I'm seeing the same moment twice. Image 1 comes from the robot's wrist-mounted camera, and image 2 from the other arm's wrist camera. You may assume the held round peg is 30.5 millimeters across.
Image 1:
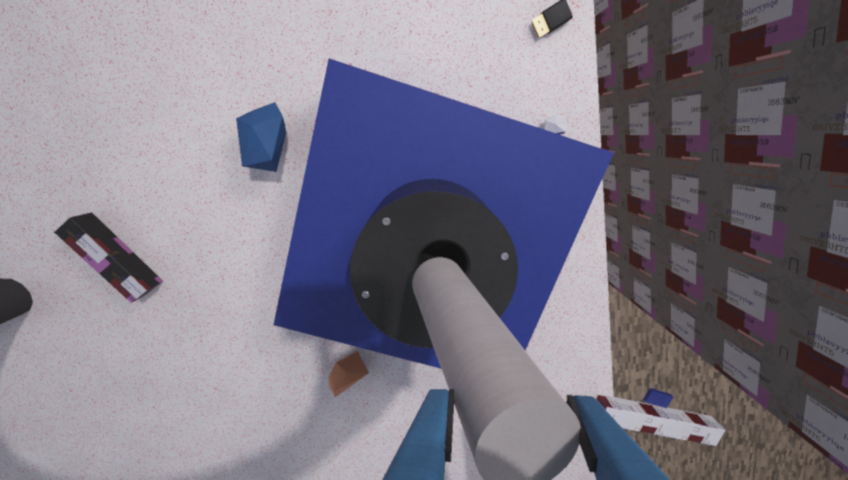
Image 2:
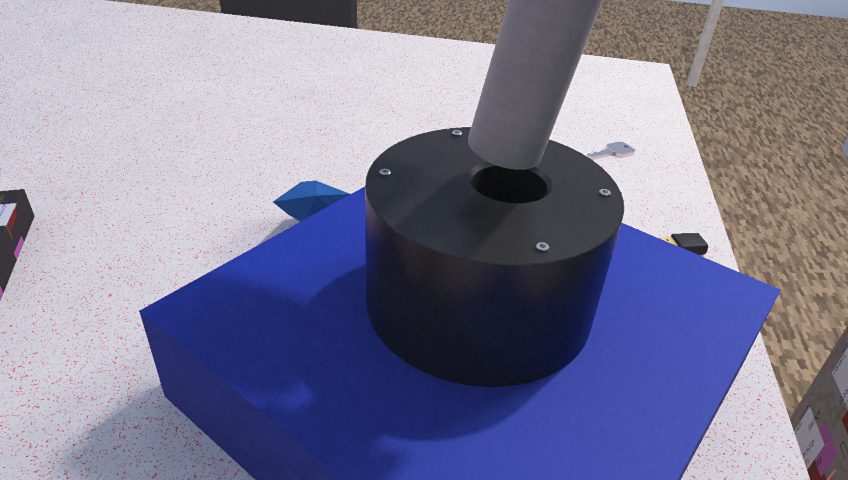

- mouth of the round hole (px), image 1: (442, 266)
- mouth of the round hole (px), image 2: (510, 180)
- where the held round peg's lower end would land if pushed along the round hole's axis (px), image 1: (436, 271)
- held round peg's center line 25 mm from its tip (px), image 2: (523, 91)
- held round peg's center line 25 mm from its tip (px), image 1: (448, 300)
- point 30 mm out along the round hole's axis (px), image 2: (520, 114)
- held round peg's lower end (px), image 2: (504, 147)
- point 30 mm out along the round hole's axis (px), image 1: (445, 285)

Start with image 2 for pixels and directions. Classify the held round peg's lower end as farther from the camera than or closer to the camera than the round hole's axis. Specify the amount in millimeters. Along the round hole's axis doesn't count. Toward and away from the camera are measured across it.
3 mm closer

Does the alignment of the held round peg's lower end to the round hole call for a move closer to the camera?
no
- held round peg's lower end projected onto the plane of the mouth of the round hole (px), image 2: (499, 182)

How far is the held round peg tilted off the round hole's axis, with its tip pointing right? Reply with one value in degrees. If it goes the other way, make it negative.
-9.7

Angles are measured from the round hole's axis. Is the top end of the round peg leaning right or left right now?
Right
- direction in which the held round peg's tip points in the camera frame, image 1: [-0.17, -0.27, 0.95]
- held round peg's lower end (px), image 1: (438, 282)

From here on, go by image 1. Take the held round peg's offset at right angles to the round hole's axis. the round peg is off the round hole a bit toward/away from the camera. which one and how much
away, 3 mm

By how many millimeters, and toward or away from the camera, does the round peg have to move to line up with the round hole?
3 mm toward the camera.
